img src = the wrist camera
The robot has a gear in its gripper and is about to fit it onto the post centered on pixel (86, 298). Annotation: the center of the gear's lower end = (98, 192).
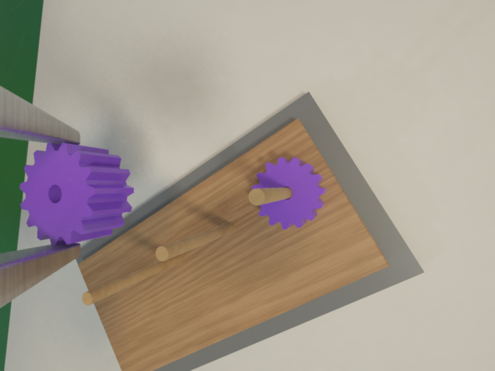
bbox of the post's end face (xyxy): [81, 292, 92, 305]
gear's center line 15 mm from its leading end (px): (59, 193)
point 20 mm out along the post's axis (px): (30, 323)
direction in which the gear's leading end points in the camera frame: [0.33, 0.00, 0.94]
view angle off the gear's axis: 47°
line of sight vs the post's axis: 52°
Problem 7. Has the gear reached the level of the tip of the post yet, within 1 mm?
yes
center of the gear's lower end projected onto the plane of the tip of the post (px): (98, 192)
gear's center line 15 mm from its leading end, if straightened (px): (59, 193)
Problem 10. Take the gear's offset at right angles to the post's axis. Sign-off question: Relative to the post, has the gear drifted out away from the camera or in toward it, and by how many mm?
In toward the camera, 15 mm
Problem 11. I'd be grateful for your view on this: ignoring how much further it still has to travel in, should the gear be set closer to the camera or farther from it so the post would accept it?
farther
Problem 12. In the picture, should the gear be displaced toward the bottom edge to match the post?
Yes
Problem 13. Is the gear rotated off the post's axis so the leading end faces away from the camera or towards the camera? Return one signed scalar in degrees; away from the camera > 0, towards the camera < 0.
0
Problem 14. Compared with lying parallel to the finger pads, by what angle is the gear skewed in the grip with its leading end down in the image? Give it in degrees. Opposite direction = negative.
0
